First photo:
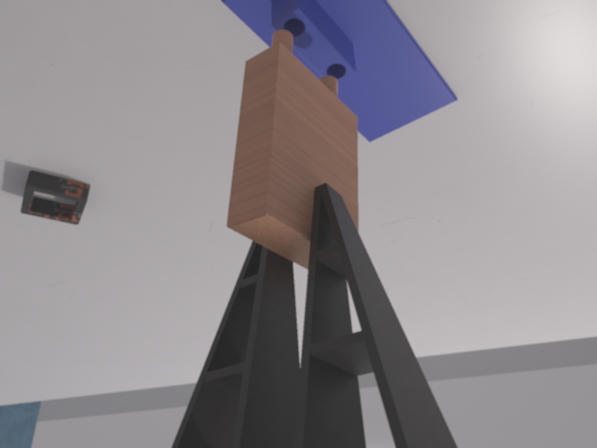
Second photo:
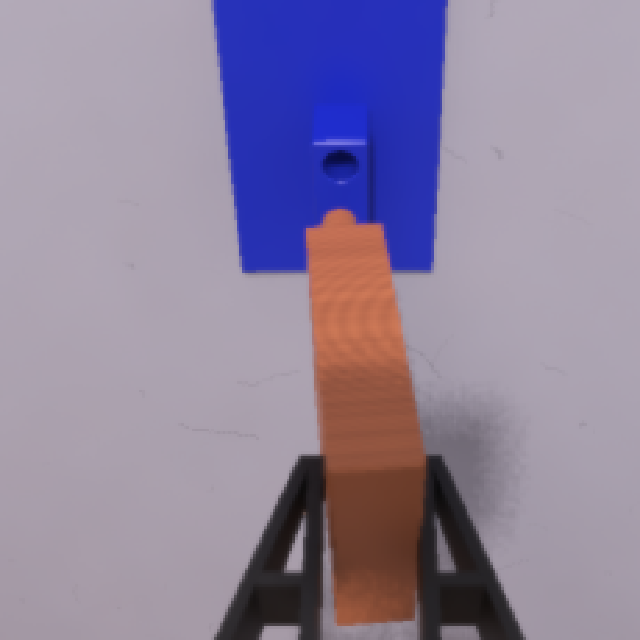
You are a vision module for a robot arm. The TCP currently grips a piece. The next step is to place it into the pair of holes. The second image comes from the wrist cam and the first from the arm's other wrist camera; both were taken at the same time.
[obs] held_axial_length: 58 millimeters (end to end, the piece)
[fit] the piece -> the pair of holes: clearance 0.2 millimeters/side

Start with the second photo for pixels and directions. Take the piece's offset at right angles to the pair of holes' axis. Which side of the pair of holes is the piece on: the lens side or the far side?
the far side

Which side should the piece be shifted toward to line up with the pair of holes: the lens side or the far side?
the lens side

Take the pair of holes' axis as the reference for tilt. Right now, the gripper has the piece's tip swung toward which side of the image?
Left

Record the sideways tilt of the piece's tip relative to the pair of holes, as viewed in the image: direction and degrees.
Left, 6°

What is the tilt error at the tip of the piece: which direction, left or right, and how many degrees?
Left, 6°
